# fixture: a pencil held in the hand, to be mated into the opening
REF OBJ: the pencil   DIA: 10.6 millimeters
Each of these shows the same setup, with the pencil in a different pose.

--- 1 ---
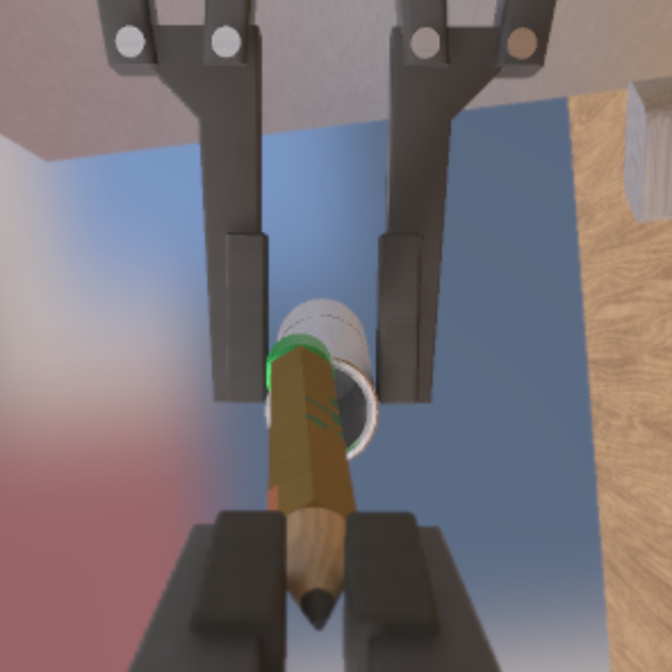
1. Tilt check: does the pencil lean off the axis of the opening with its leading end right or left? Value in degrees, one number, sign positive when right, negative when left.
-2
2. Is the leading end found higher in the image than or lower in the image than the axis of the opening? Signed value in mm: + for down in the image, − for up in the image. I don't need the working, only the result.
-8.0
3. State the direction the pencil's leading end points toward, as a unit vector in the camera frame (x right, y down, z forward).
[-0.02, -0.37, 0.93]

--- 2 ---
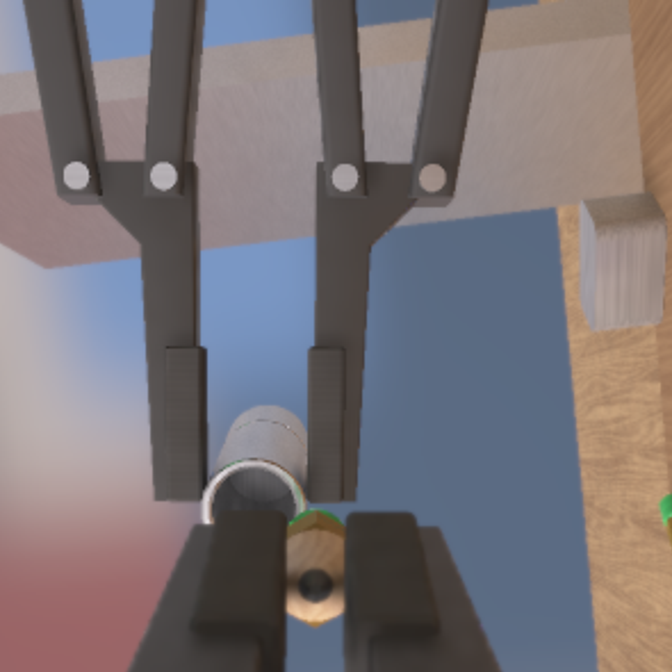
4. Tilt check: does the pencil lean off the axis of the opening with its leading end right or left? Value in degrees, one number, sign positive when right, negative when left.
0
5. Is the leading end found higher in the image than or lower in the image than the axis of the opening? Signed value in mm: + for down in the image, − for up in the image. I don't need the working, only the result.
+2.0
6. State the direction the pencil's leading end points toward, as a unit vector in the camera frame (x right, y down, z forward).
[0.01, -0.08, 1.00]

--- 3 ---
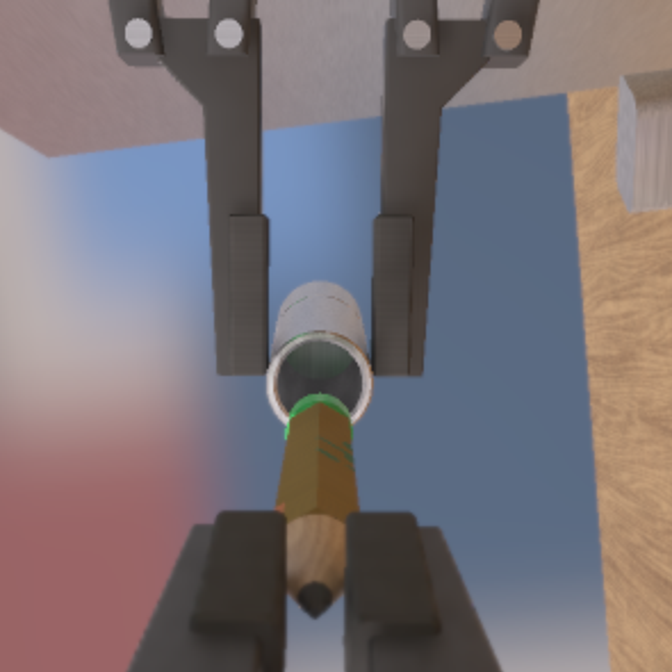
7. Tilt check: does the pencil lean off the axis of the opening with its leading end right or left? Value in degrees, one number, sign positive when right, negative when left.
0
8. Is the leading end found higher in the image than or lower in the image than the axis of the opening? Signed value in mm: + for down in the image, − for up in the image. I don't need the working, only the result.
+3.8
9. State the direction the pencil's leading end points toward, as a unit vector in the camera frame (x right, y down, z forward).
[0.02, -0.27, 0.96]

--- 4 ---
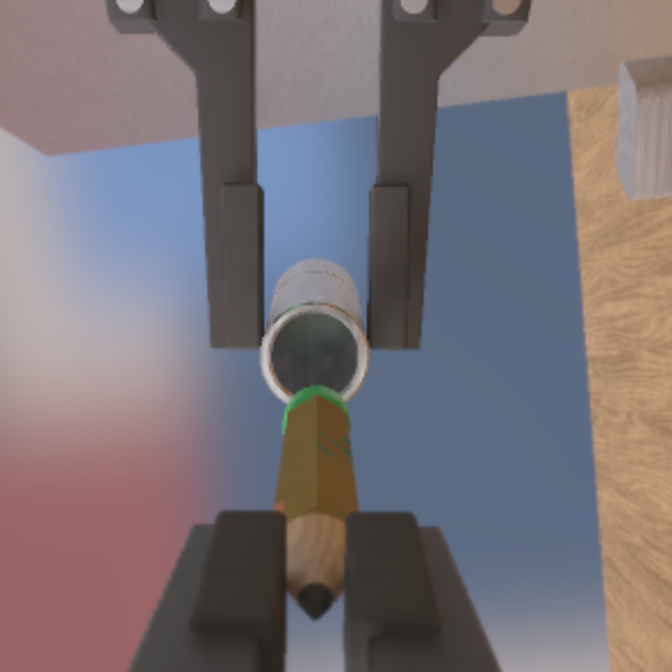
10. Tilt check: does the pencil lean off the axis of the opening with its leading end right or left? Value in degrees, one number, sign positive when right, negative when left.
0
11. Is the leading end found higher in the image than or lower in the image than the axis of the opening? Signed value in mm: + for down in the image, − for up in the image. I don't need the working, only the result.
+7.8
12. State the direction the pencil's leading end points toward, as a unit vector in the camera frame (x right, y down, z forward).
[0.01, -0.28, 0.96]

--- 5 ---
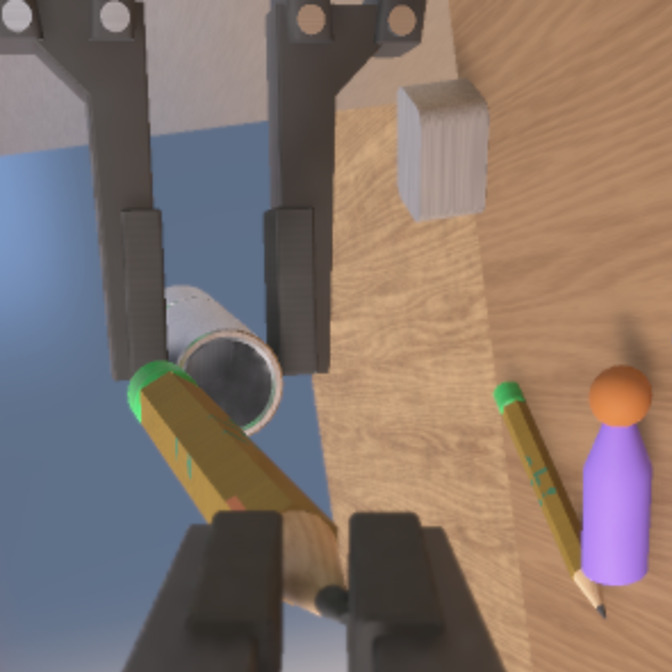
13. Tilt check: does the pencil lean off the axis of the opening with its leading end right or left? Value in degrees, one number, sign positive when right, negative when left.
-3
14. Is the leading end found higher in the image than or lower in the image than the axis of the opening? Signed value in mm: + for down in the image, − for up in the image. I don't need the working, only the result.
0.0
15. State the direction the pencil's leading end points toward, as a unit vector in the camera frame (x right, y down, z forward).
[-0.24, -0.32, 0.92]

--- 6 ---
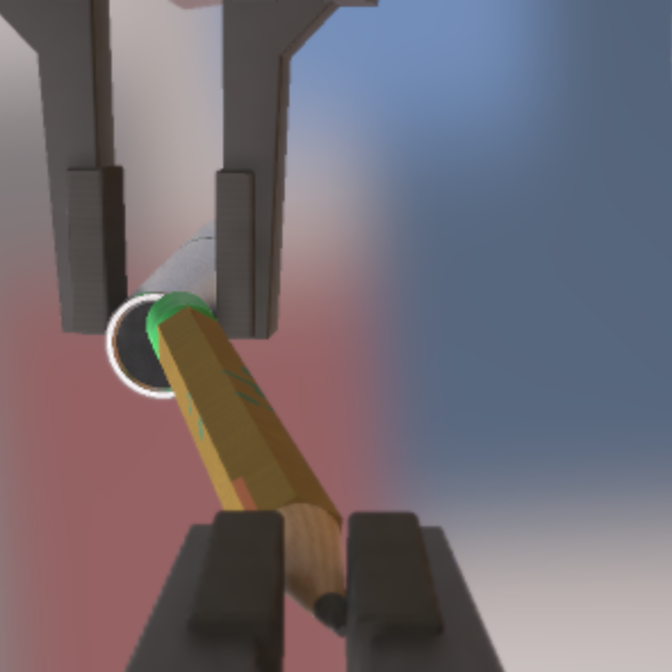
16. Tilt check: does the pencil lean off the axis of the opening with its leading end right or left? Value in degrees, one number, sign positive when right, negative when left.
-20
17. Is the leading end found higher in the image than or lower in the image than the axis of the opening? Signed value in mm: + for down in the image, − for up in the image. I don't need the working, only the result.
-7.5
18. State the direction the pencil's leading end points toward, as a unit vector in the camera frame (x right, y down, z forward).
[-0.21, -0.42, 0.88]
